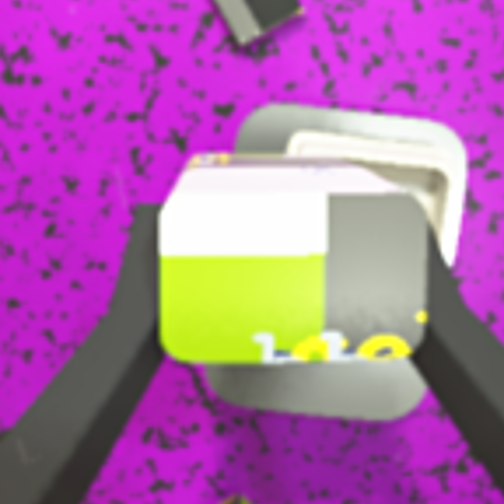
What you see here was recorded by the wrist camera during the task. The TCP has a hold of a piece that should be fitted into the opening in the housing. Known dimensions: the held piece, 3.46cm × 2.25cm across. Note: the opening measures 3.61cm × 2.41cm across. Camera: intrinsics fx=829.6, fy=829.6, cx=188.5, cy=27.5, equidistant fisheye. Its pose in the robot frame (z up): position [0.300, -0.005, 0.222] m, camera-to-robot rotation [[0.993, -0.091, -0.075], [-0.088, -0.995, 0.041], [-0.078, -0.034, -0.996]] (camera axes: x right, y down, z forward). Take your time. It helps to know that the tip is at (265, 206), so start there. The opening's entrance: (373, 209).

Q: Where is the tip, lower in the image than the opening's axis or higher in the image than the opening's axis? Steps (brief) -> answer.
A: Tip at (265, 206), opening at (373, 209)
Gap along the axis ≈ 21.0 mm
Pushed straight in, it lands at (264, 190)
Its miss has a component of 19.3 px up in the image
Scale that way ≈ 4.08 px/mm
Offset = 19.3 / 4.08 = 4.7 mm
Final answer: Higher
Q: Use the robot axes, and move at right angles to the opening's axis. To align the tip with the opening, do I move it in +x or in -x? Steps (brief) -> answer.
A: Move right ≈ 26.5 mm, along [1.00, -0.09, 0.00]
Move down in the image ≈ 4.7 mm, along [-0.09, -1.00, 0.00]
x: 26.5 × 1.0 + 4.7 × -0.09 = 26.1 mm
Final answer: +x
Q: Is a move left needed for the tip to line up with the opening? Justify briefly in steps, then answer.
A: Tip at (265, 206), opening at (373, 209)
Gap along the axis ≈ 21.0 mm
Pushed straight in, it lands at (264, 190)
Its miss has a component of 109.5 px left
Scale that way ≈ 4.14 px/mm
Offset = 109.5 / 4.14 = 26.4 mm
Final answer: No
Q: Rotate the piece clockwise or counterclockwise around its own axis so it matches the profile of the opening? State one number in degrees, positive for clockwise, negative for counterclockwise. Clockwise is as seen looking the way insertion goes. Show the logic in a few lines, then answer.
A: Across its tip, its midline runs from (184, 206) to (345, 205)
Matched to the opening, that would run from (185, 196) to (344, 215)
So it's rolled about 7° counterclockwise
Final answer: 7
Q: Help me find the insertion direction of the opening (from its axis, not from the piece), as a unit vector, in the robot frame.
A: [0.00, 0.00, -1.00]
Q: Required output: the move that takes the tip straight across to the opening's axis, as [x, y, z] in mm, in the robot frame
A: [25.9, -7.0, 0.0]
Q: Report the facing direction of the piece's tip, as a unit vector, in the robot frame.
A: [-0.04, -0.05, -1.00]
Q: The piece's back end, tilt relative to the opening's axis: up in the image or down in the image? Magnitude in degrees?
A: 3 deg up
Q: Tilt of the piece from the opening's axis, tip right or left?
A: Left
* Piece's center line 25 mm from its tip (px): (272, 224)
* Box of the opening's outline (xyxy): [292, 151, 452, 264]
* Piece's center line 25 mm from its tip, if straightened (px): (267, 230)
